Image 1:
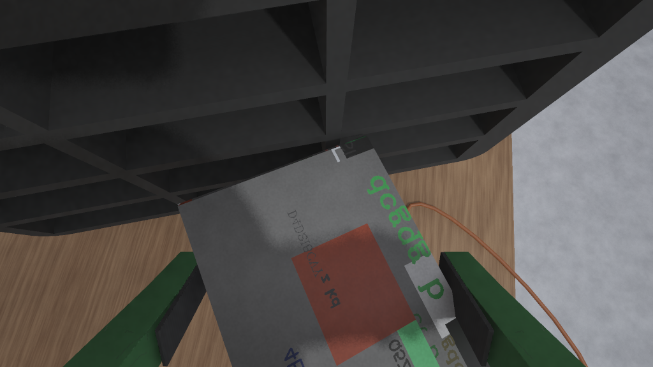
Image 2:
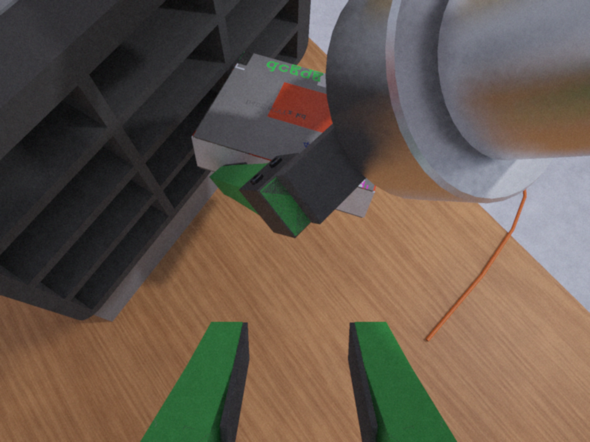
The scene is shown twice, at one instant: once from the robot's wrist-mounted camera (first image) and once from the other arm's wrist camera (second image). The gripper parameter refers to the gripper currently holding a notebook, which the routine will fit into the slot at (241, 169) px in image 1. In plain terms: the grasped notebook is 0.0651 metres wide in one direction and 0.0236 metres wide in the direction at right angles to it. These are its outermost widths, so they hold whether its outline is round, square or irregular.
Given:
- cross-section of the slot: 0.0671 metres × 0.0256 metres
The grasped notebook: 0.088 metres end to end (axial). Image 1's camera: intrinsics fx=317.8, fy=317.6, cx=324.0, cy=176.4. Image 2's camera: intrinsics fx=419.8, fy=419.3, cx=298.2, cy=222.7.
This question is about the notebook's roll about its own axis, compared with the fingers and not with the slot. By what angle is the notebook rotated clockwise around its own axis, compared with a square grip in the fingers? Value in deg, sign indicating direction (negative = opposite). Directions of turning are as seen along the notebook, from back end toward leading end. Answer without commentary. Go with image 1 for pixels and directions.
10
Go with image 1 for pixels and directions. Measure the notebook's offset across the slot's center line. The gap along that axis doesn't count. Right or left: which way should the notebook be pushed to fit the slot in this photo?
It should be pushed to the left.
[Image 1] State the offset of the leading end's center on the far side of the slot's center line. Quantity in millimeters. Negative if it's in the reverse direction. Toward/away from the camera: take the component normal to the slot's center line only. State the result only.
-11
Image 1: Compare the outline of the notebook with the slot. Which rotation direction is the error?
Clockwise
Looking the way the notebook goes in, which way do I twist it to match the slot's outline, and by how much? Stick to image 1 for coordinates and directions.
Counterclockwise, 10°
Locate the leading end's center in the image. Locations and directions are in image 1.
(279, 178)
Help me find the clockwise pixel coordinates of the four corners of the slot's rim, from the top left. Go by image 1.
(135, 175), (325, 141), (325, 164), (170, 192)
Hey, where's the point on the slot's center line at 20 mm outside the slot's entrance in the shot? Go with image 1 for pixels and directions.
(247, 219)
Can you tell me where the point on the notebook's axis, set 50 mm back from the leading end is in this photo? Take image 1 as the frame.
(339, 315)
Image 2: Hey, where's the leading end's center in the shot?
(221, 107)
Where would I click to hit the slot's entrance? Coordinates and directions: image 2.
(193, 129)
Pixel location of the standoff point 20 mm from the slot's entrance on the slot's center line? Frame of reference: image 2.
(223, 146)
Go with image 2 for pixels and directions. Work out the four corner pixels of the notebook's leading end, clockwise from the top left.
(243, 52), (244, 84), (197, 165), (191, 136)
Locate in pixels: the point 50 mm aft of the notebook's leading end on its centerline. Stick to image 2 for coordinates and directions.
(312, 133)
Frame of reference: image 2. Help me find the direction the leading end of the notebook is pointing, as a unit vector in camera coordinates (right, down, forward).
[-0.95, -0.30, 0.09]
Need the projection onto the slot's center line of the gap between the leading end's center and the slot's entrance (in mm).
9 mm
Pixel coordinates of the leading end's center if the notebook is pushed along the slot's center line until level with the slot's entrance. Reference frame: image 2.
(206, 99)
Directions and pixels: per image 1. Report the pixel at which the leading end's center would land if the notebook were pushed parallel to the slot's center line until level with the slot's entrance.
(275, 153)
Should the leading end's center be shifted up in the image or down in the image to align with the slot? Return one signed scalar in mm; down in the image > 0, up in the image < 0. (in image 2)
17
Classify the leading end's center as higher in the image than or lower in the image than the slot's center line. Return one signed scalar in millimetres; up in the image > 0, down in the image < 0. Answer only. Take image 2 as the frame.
17
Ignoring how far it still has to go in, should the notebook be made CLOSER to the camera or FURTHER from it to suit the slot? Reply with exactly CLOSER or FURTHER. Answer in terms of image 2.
FURTHER
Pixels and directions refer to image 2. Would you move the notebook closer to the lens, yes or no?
No
